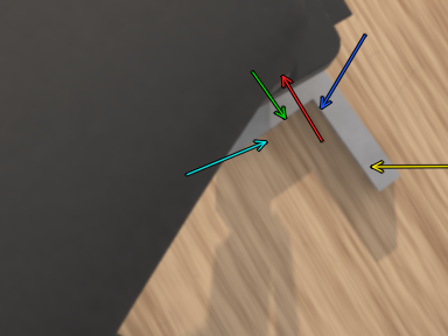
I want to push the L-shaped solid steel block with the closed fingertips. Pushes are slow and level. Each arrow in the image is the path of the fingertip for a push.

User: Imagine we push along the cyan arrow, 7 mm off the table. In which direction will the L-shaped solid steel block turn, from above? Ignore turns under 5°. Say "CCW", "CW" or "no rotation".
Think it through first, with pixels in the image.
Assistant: The push goes from (186, 174) to (265, 142).
In the image, it goes mostly right.
The center of mass is at (311, 122).
The push's line passes through the center of mass.
Pushing right, through the center of mass, slides it with almost no turn.
Answer: no rotation
